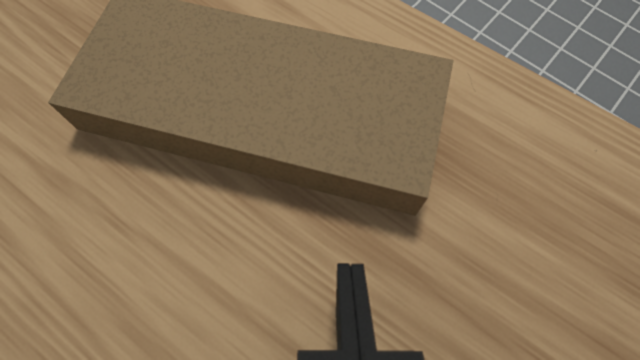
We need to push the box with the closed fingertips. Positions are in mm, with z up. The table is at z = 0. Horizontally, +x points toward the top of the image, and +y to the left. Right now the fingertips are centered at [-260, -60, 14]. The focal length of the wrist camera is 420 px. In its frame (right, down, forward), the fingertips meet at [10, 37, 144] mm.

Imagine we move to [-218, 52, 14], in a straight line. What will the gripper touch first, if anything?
Nothing

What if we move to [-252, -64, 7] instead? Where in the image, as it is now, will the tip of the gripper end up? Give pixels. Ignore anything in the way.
[357, 270]
